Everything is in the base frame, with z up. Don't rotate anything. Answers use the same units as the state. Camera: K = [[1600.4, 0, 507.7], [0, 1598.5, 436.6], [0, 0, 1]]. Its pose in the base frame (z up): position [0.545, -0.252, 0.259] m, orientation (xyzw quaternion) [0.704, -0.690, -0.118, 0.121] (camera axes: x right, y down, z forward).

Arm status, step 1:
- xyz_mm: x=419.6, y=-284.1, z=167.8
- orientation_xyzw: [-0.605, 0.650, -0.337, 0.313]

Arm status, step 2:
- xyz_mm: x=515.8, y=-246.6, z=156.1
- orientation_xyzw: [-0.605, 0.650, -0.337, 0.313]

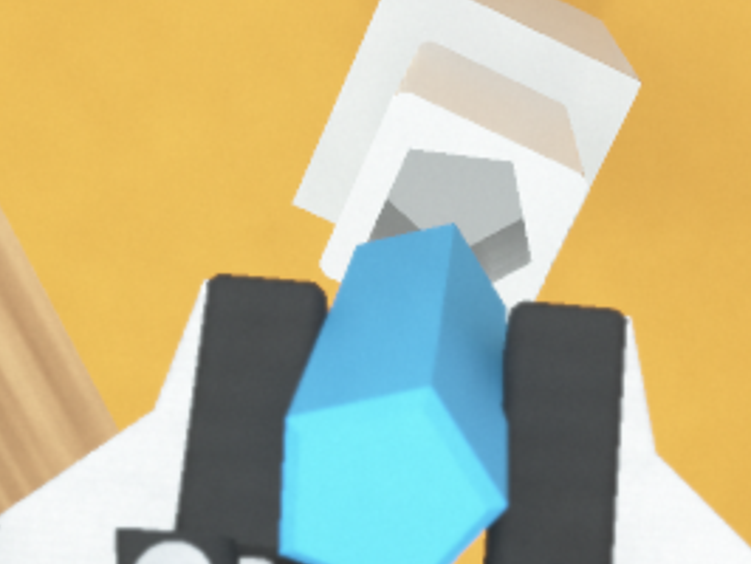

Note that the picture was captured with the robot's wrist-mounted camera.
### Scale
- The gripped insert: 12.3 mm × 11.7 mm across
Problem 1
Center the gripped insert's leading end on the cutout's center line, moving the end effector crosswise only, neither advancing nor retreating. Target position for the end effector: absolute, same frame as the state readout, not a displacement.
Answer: x=517.8, y=-248.4, z=156.1
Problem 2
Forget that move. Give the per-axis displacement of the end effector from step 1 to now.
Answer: x=96.2, y=37.5, z=-11.7
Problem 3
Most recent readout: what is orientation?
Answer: [-0.605, 0.650, -0.337, 0.313]
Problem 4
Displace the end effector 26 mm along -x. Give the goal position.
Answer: x=489.8, y=-246.6, z=156.1
